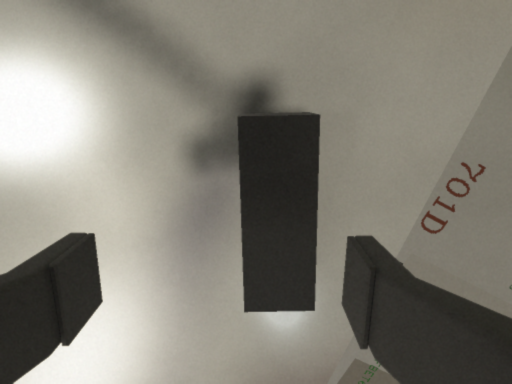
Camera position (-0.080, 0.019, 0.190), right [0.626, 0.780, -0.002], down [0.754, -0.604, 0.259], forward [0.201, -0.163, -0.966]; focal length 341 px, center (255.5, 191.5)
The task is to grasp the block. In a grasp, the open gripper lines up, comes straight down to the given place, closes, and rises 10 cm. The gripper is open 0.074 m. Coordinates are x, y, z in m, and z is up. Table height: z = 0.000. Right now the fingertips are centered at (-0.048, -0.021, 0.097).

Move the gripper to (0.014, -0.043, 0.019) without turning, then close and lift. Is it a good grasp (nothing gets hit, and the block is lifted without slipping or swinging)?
Yes
